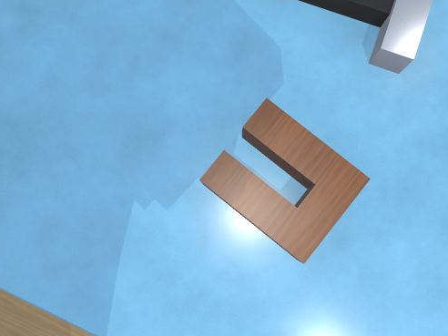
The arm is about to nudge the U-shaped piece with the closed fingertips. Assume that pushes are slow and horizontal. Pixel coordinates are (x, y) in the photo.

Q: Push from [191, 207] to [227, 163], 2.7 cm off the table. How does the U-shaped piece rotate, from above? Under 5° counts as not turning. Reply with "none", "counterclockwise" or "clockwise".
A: clockwise
